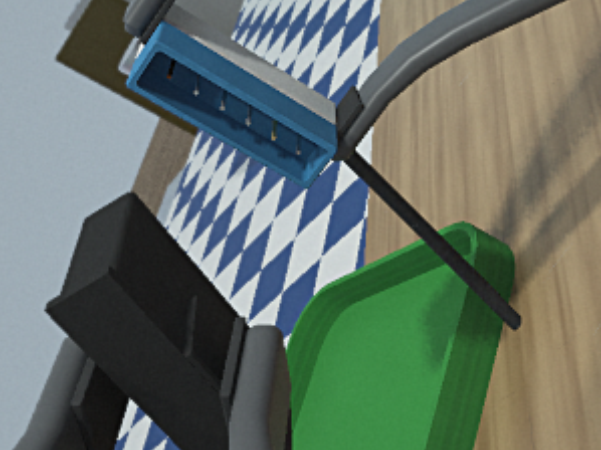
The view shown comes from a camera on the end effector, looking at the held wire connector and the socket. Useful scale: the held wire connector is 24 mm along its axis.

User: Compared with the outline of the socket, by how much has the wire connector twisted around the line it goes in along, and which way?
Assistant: Clockwise, 23.3°.

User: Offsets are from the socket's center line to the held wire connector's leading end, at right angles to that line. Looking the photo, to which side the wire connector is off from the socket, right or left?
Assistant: Left

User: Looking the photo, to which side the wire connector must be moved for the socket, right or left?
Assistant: Right

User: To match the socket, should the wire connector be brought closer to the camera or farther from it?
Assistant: Farther

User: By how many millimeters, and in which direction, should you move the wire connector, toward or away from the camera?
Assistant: 1.2 mm away from the camera

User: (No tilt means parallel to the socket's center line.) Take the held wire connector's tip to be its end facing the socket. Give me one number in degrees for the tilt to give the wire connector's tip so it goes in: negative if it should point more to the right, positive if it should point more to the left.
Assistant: -1.8°

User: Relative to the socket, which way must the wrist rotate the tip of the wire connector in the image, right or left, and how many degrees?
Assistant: Right, 1.8 degrees

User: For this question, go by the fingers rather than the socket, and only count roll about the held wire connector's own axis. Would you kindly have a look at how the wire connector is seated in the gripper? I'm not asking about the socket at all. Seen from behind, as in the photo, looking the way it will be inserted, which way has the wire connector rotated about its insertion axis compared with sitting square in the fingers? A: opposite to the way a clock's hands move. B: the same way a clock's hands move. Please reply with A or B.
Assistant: A

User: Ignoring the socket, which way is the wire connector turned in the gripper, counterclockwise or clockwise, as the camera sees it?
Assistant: It's turned counterclockwise in the gripper.

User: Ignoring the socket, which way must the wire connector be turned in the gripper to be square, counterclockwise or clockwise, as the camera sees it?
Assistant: It must be turned clockwise in the gripper.

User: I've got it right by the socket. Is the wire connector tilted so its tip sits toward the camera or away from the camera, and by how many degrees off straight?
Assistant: Tip away from the camera, 4.6°
